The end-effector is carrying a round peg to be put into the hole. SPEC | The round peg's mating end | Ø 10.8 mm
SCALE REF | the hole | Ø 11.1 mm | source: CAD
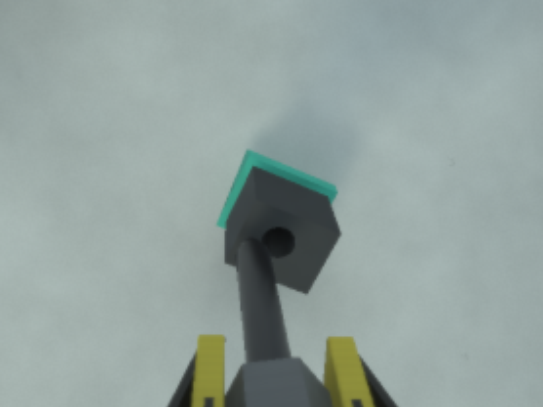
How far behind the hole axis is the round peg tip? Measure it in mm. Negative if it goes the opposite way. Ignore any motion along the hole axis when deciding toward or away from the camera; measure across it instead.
0.1
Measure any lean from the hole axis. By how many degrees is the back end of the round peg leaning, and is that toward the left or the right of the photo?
3°, toward the right.
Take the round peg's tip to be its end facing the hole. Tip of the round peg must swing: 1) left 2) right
2
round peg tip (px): (251, 246)
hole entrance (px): (278, 242)
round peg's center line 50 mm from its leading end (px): (267, 352)
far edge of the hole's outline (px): (279, 257)
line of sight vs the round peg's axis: 30°
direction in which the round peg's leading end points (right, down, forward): [-0.05, -0.34, 0.94]
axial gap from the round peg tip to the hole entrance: 0.3 mm
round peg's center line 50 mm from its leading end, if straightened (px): (257, 351)
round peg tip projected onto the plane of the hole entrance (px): (251, 245)
